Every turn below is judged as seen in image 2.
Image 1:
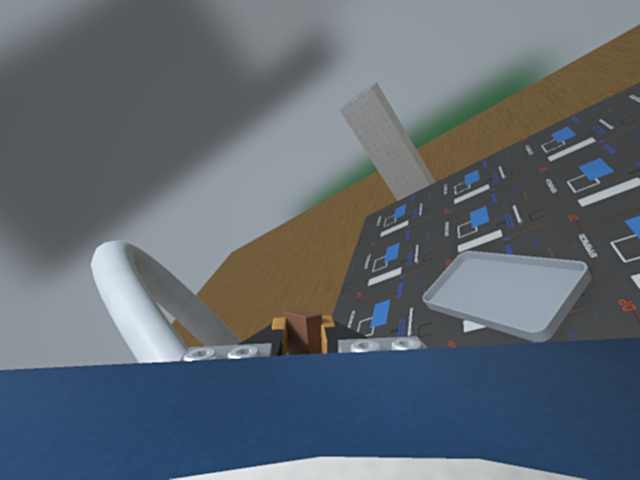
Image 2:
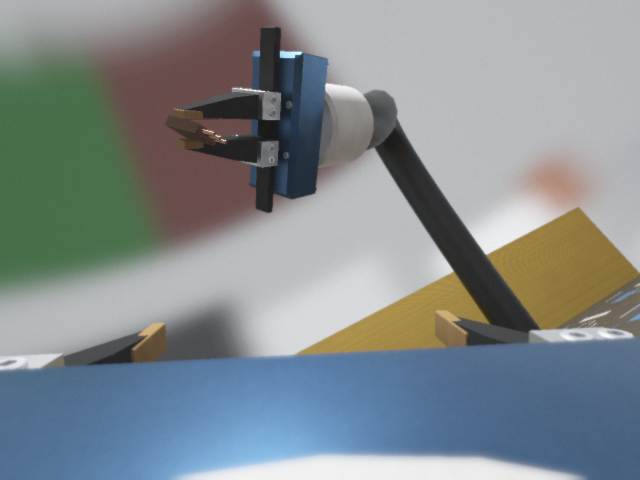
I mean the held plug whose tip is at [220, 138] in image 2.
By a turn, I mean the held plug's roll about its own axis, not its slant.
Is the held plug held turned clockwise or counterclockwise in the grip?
Clockwise
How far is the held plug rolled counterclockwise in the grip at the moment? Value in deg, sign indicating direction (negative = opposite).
-29
